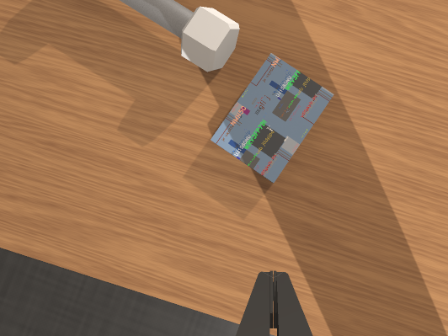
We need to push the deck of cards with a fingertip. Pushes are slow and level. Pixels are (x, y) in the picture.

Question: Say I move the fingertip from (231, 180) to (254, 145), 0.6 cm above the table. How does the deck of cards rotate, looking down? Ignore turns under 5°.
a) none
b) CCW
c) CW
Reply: a
